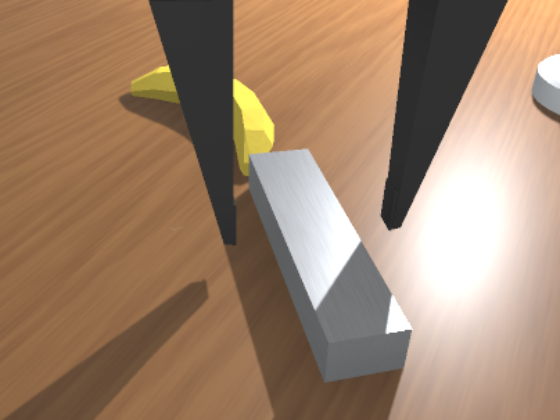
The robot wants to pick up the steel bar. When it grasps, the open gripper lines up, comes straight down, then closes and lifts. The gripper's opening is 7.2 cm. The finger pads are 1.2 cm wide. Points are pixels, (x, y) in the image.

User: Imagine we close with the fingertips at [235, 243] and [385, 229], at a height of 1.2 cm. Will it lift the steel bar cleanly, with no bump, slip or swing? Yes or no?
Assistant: Yes
